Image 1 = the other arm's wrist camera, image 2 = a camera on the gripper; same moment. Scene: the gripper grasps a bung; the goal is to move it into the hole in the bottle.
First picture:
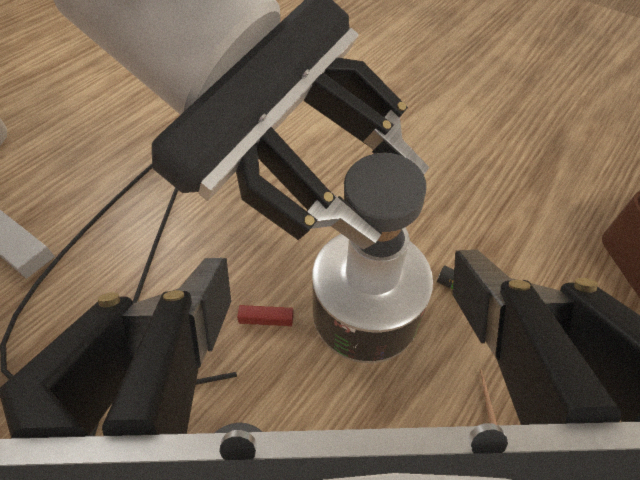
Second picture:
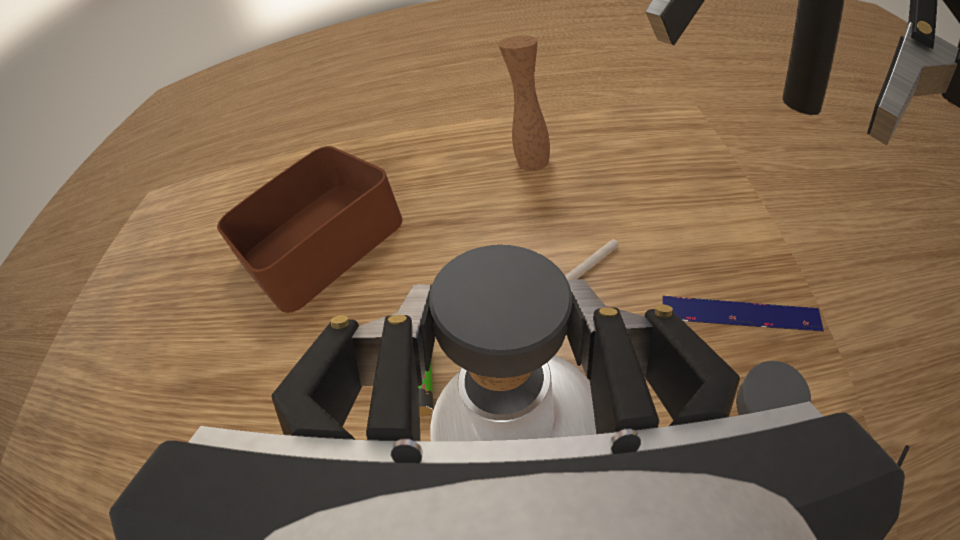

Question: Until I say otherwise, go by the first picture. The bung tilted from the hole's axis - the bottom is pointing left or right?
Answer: right
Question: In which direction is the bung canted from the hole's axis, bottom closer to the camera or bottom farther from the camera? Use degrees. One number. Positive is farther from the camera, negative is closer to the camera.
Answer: 7
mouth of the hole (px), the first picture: (379, 236)
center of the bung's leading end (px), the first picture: (381, 223)
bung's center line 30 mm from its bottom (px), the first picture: (384, 191)
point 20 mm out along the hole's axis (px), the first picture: (383, 214)
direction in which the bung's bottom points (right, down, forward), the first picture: [0.07, 0.50, 0.87]
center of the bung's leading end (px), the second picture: (500, 362)
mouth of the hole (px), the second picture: (503, 378)
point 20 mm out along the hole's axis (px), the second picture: (496, 349)
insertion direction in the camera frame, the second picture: [0.17, 0.67, 0.72]
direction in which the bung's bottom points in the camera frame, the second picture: [0.03, 0.68, 0.73]
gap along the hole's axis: 11.9 mm
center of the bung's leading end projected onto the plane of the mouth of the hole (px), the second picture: (504, 378)
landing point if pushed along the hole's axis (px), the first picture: (379, 236)
